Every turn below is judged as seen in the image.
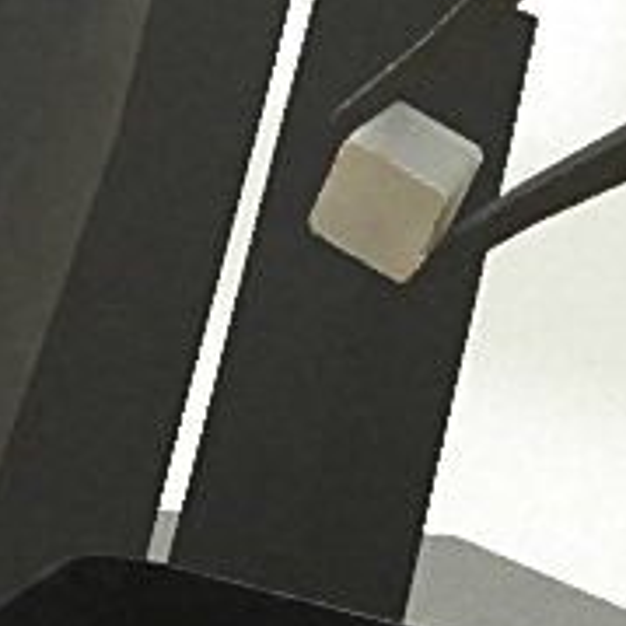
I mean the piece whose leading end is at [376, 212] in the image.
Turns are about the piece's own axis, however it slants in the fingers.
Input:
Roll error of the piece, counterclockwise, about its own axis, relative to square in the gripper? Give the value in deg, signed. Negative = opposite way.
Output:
28

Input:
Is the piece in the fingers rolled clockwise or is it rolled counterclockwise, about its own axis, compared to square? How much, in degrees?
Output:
28° counterclockwise
